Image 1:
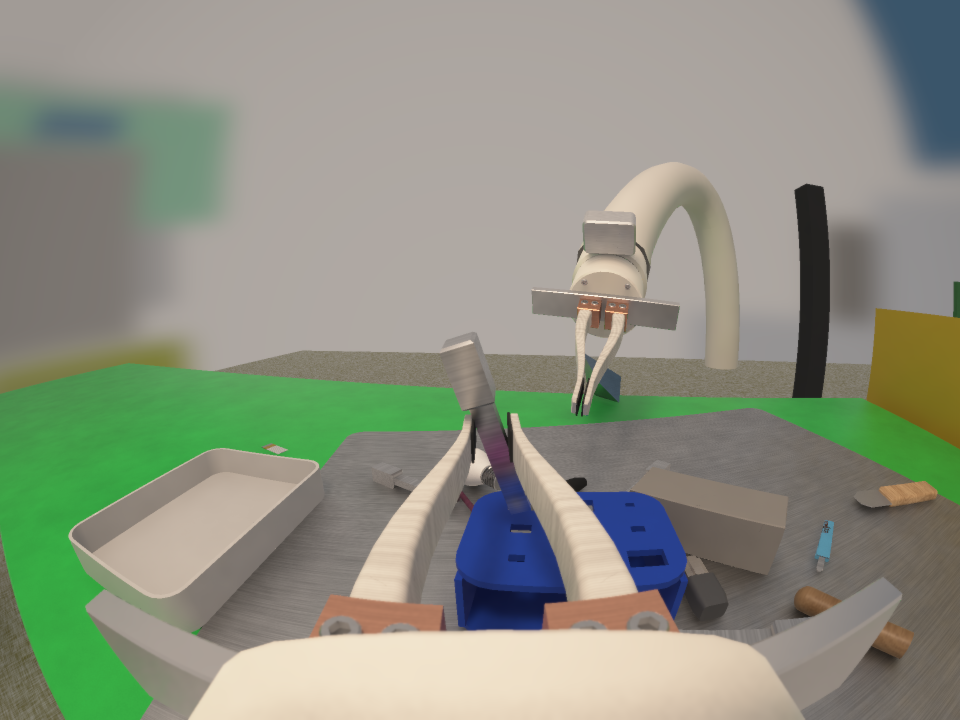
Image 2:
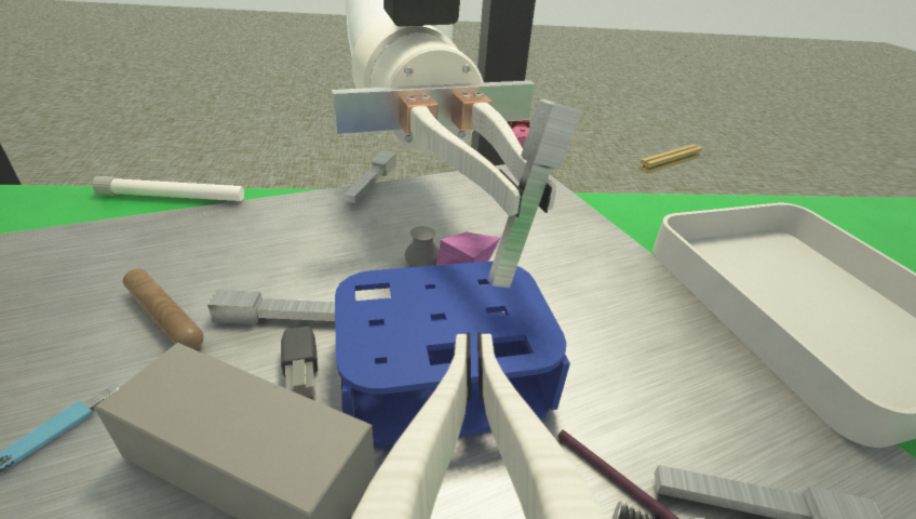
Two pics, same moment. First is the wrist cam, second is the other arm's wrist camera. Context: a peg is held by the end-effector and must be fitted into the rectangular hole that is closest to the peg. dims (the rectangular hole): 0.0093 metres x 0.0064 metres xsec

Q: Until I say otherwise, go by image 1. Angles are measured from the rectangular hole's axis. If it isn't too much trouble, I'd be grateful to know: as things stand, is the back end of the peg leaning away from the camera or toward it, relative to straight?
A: Toward

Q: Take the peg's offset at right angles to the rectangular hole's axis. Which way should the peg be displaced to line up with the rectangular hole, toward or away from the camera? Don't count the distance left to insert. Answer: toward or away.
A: away

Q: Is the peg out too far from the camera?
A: No

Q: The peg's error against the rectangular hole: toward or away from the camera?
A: Toward

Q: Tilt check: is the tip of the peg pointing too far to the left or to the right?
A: right

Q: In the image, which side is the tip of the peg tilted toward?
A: Right

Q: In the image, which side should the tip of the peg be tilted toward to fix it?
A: Left
